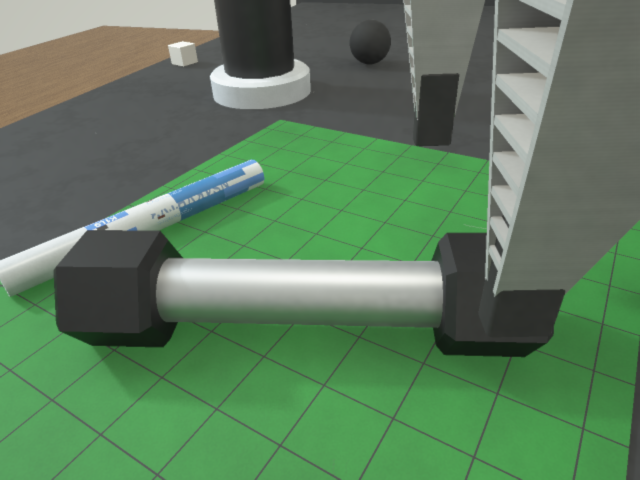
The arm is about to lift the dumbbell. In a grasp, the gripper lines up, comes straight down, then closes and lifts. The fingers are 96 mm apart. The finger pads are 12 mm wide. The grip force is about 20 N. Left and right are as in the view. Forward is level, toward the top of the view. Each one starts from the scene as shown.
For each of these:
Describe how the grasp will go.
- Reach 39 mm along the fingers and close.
It swings in the fingers, since they grip too far from its center of mass.
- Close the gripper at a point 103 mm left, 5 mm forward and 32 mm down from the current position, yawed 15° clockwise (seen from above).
It slips out of the fingers as they lift.
